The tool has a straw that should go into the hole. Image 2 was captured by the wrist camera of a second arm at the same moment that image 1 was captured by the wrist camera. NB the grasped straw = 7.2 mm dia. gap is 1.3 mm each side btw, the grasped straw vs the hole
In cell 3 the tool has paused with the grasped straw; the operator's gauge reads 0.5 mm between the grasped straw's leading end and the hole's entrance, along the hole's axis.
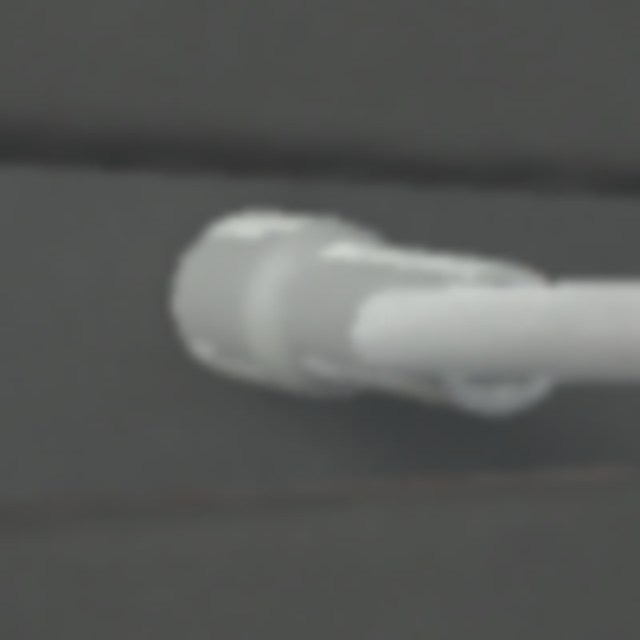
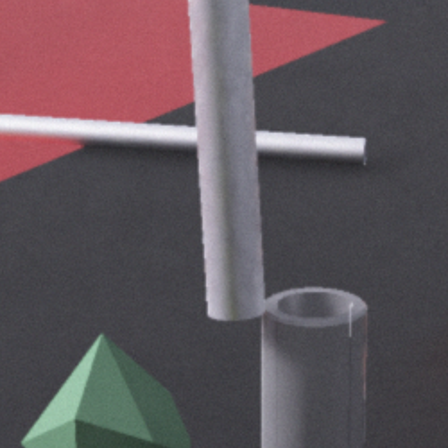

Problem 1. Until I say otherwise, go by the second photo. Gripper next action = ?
Swing the straw's tail end 3° right and 4° towards the camera, pivoting on its leading end. Shift the straw 10.0 mm right and 3.7 mm away from the camera. Then guide it straight in.
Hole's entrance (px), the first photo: [503, 339]
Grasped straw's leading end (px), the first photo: [393, 332]
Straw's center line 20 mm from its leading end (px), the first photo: [505, 332]
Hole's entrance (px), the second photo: [314, 304]
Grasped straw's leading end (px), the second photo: [236, 312]
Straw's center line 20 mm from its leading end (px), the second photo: [228, 159]
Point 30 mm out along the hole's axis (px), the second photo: [317, 82]
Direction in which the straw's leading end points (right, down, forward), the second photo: [0.01, 0.97, 0.24]
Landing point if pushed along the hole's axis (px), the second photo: [236, 315]
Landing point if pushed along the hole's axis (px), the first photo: [391, 332]
